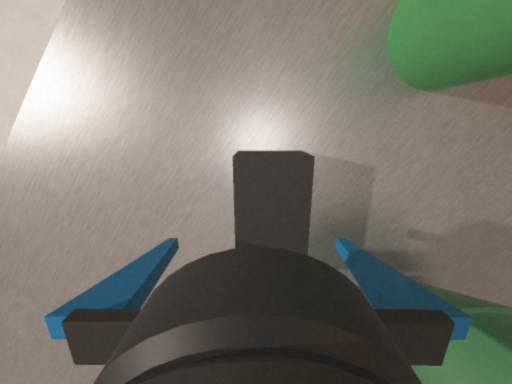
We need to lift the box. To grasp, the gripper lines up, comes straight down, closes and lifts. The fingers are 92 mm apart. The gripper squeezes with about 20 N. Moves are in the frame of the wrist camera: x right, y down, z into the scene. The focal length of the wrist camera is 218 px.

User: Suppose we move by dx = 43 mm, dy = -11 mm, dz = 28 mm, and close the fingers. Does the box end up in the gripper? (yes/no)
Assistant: no

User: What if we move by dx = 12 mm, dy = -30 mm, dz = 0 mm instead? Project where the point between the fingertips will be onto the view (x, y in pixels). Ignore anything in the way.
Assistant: [278, 191]

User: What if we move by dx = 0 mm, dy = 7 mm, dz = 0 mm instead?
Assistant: [257, 254]
